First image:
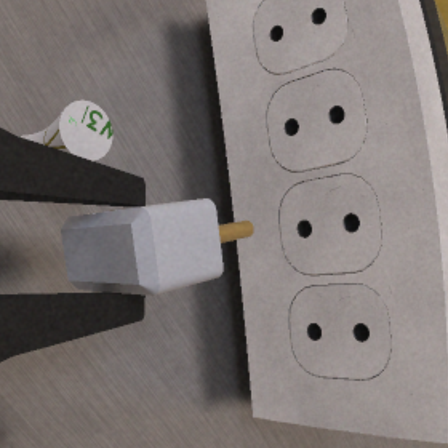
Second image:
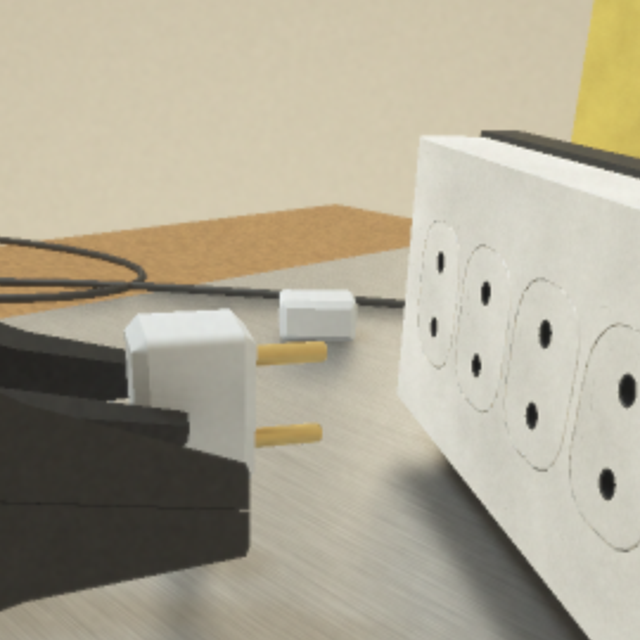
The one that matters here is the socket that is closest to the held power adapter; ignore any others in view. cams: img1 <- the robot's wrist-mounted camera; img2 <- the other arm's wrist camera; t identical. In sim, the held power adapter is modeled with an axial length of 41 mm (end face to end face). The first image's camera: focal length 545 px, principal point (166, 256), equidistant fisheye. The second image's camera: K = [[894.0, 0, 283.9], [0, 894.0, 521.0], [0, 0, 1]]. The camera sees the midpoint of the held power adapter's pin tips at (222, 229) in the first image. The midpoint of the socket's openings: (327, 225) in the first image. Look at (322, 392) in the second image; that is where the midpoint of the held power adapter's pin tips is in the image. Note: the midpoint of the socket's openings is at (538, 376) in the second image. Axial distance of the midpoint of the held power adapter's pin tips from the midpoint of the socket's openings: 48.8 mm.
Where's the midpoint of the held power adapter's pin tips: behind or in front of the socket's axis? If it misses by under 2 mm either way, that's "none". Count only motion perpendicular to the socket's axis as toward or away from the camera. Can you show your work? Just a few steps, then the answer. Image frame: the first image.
The first image: tip at (222, 229), socket at (327, 225)
The second image: tip at (322, 392), socket at (538, 376)
Let g be the gap along the axis, d the offset away from the first image's camera, and s the offset downward in the first image
s ≈ -0.8 mm
In the first image it looks 28.4 mm out along the axis: 0.54 g + 0.84 d = 28.4
In the second image it looks 45.0 mm out along the axis: 0.91 g + 0.17 d - 0.39 s = 45.0
Solving: g = 48.6 mm, d = 2.5 mm
=> Behind
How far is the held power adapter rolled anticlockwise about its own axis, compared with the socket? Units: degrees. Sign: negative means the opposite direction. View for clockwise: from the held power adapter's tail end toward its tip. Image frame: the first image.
-4
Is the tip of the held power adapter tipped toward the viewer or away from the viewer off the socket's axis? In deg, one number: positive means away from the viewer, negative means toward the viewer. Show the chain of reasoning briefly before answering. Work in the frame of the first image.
Tip at (222, 229)
30 mm back along its center line: (135, 247)
If it were straight, that would be at (134, 235)
The difference has a component of 0.3 px away from the viewer
At about 2.58 px/mm, that's 0.3 / 2.58 = 0.1 mm
Its tail end leans asin(0.1 / 30) = 0° that way
=> 0
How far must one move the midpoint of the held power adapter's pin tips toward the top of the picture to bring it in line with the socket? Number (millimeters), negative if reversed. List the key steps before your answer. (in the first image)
Tip at (222, 229), socket at (327, 225)
Gap along the axis ≈ 48.8 mm
Pushed straight in, it lands at (320, 223)
Its miss has a component of 2.5 px toward the top of the picture
Scale that way ≈ 2.97 px/mm
Offset = 2.5 / 2.97 = 0.8 mm
=> -0.8
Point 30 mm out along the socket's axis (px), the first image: (272, 229)
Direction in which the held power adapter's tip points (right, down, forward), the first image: [0.75, -0.17, 0.64]
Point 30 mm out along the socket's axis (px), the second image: (408, 380)
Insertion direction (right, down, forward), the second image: [0.99, -0.06, 0.16]
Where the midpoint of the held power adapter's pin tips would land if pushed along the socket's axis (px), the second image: (534, 385)
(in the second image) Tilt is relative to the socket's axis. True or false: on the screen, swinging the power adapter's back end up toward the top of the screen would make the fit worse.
False
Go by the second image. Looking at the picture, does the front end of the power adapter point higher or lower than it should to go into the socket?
higher
